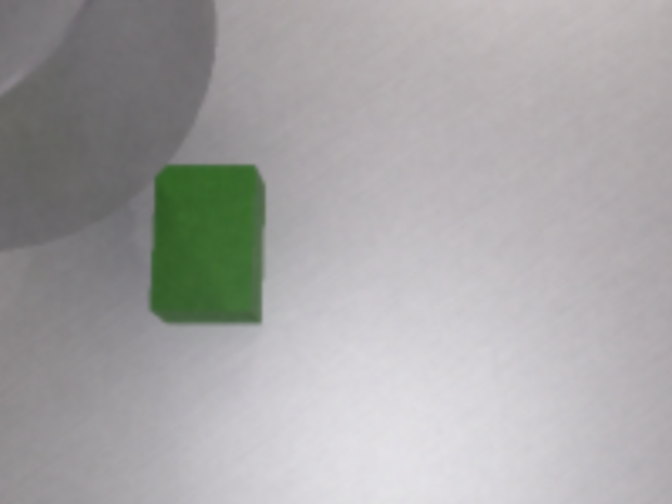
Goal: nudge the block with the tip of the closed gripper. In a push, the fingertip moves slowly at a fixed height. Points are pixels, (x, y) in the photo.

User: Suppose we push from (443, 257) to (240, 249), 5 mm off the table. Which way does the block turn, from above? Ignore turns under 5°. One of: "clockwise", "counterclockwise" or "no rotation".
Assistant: no rotation
